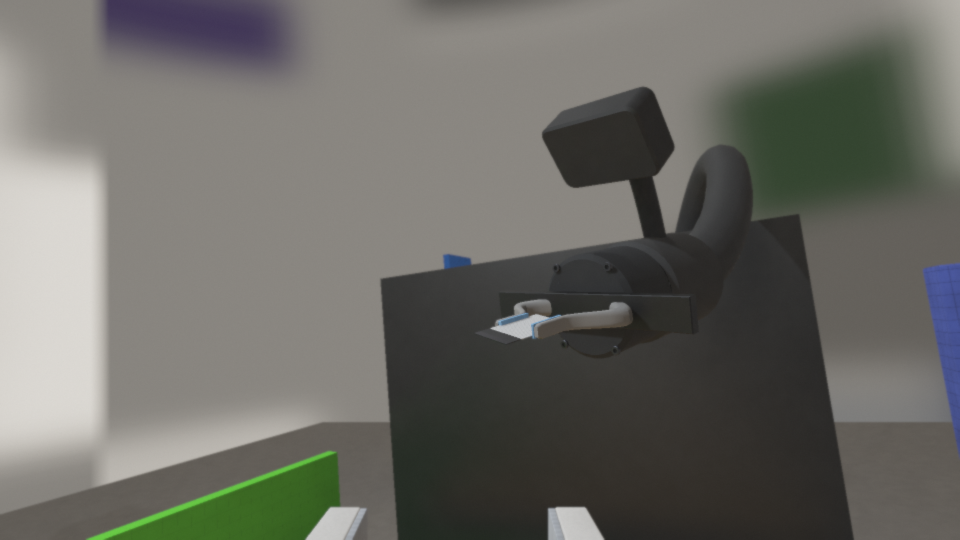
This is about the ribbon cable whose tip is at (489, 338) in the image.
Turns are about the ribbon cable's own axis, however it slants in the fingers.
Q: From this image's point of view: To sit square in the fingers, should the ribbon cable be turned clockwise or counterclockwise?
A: Counterclockwise
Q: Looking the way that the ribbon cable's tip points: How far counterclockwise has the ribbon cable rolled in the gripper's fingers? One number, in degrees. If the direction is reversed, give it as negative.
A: 9
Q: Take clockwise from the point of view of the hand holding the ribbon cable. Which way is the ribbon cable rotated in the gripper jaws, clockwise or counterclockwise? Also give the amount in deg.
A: 9° counterclockwise
